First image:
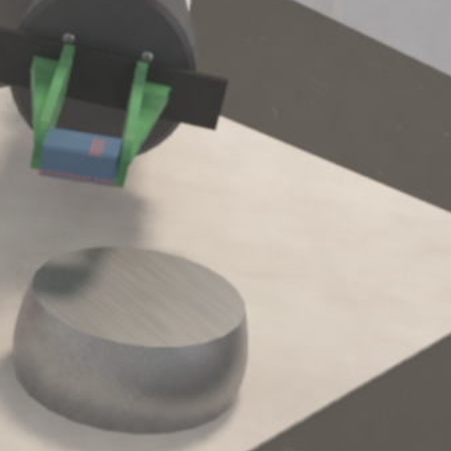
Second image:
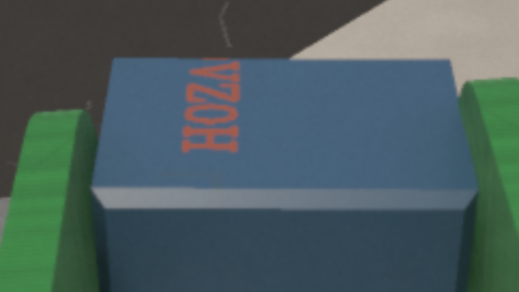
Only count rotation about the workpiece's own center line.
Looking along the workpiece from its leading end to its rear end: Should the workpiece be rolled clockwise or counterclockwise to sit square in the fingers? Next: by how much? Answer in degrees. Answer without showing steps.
4 degrees clockwise
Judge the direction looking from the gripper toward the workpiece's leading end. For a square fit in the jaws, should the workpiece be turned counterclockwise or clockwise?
Counterclockwise
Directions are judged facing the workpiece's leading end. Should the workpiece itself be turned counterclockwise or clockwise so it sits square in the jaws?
Clockwise
